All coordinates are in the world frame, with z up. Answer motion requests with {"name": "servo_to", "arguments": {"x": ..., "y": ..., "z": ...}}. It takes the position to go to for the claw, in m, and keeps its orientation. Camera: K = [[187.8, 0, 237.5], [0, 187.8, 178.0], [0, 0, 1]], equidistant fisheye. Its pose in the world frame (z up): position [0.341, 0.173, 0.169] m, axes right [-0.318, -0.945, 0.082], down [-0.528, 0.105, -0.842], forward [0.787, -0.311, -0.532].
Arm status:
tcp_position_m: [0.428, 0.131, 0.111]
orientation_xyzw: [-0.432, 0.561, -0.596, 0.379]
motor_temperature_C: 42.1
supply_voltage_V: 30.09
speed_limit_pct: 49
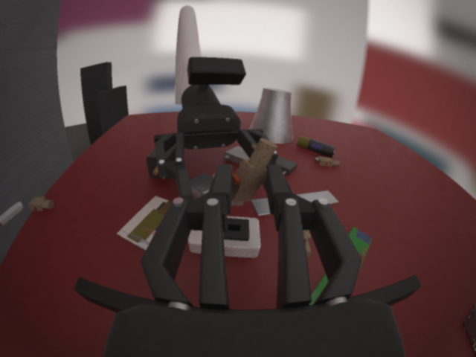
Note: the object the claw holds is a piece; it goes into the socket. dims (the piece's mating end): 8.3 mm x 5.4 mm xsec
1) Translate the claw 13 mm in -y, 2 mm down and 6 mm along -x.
{"name": "servo_to", "arguments": {"x": 0.422, "y": 0.118, "z": 0.109}}
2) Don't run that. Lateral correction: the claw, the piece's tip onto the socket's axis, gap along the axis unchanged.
{"name": "servo_to", "arguments": {"x": 0.432, "y": 0.128, "z": 0.111}}
